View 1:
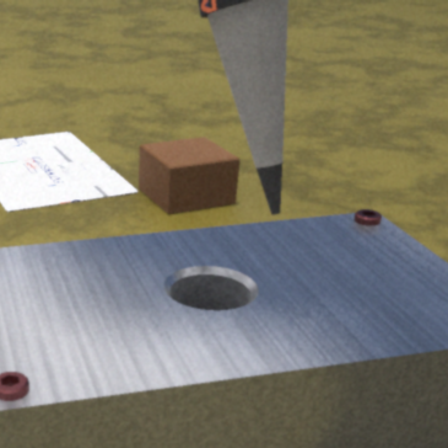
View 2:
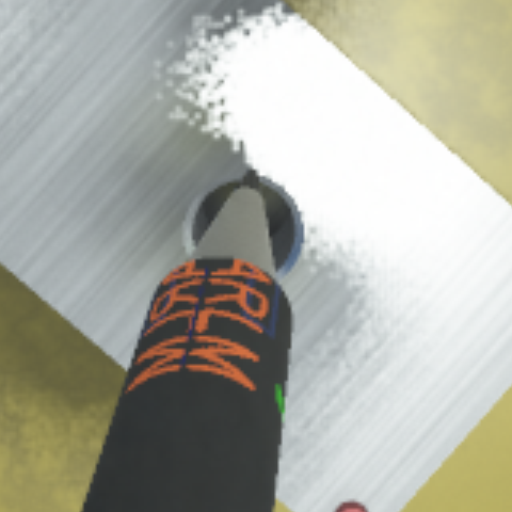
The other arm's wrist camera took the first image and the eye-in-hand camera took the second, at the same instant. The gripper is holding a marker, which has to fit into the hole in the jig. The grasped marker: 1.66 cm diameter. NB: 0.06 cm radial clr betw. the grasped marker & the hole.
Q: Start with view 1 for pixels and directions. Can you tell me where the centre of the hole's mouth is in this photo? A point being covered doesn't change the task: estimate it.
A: [210, 287]

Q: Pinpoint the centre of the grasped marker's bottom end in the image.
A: [275, 213]

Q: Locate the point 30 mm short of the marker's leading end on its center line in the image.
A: [253, 48]

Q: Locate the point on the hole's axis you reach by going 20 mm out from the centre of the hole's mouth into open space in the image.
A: [218, 199]

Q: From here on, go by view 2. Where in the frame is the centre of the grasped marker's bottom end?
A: [252, 173]

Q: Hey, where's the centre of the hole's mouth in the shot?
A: [243, 233]

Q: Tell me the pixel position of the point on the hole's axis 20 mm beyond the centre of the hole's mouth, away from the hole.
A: [241, 260]

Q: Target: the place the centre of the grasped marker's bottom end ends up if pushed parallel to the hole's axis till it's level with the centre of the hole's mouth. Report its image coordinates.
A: [253, 155]

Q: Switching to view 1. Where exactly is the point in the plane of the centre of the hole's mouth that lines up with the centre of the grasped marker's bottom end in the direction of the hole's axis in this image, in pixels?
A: [263, 307]

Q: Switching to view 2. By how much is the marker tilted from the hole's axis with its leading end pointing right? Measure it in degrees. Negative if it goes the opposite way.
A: 5

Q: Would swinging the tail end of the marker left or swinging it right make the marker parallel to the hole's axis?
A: right

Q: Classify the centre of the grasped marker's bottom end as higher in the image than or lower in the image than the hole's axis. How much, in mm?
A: higher, 13.2 mm

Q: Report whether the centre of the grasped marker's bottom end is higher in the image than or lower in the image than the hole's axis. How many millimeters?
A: higher, 13.2 mm

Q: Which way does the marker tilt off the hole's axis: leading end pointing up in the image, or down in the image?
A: up

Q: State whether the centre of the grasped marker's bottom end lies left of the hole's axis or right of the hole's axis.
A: right
